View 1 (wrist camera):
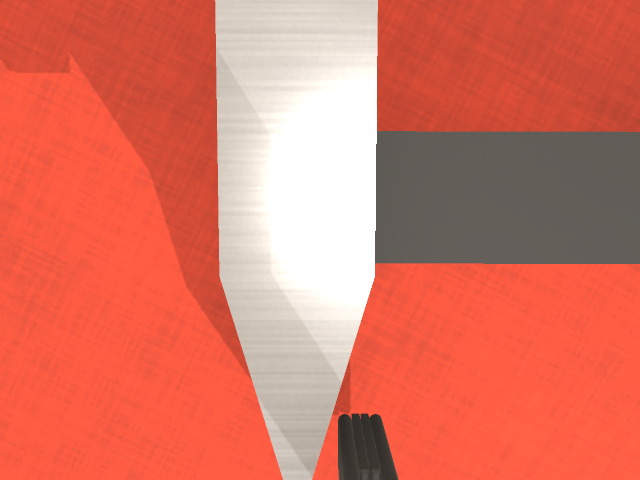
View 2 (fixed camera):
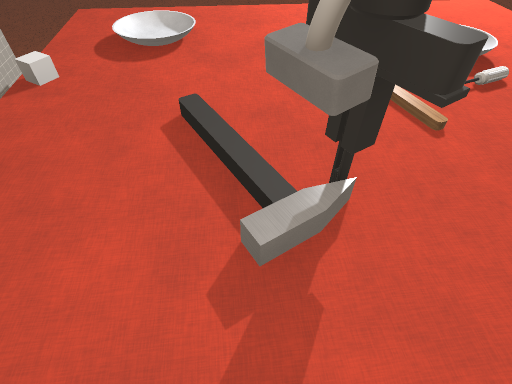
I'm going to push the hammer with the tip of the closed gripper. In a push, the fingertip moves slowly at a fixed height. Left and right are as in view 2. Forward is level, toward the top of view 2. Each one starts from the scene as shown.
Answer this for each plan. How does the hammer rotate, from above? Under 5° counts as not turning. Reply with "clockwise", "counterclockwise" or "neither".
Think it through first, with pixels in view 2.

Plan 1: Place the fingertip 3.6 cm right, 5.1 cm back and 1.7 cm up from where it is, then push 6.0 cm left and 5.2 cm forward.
Center of mass: [286, 209]
Path: [394, 218] to [313, 174]
Looking along the push, its line passes 4.4 cm right of the center of mass.
Pushing on the right turns it counterclockwise.
Answer: counterclockwise

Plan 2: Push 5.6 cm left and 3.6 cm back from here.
Center of mass: [286, 209]
Path: [335, 188] to [280, 216]
Looking along the push, its line passes 0.1 cm right of the center of mass.
That leaves almost no lever to turn it.
Answer: neither

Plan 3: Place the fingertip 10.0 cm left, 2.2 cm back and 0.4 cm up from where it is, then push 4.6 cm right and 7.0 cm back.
Center of mass: [286, 209]
Path: [232, 201] to [287, 269]
Looking along the push, its line passes 3.4 cm right of the center of mass.
Pushing on the right turns it counterclockwise.
Answer: counterclockwise

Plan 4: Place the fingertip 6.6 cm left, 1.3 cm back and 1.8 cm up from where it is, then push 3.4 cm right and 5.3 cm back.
Center of mass: [286, 209]
Path: [269, 184] to [314, 231]
Looking along the push, its line passes 0.1 cm right of the center of mass.
That leaves almost no lever to turn it.
Answer: neither

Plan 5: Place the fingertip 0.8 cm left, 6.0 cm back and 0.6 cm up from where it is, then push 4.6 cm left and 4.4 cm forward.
Center of mass: [286, 209]
Path: [340, 234] to [282, 195]
Looking along the push, its line passes 1.1 cm right of the center of mass.
Pushing on the right turns it counterclockwise.
Answer: counterclockwise

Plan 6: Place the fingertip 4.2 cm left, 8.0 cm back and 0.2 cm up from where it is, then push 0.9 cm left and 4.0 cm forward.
Center of mass: [286, 209]
Path: [301, 257] to [286, 218]
Looking along the push, its line passes 0.1 cm left of the center of mass.
That leaves almost no lever to turn it.
Answer: neither

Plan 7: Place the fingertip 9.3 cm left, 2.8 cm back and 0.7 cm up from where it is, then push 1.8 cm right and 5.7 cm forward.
Center of mass: [286, 209]
Path: [239, 204] to [258, 163]
Looking along the push, its line passes 4.2 cm left of the center of mass.
Pushing on the left turns it clockwise.
Answer: clockwise

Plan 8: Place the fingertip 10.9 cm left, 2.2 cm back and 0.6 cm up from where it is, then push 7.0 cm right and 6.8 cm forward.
Center of mass: [286, 209]
Path: [221, 200] to [292, 153]
Looking along the push, its line passes 4.9 cm left of the center of mass.
Pushing on the left turns it clockwise.
Answer: clockwise
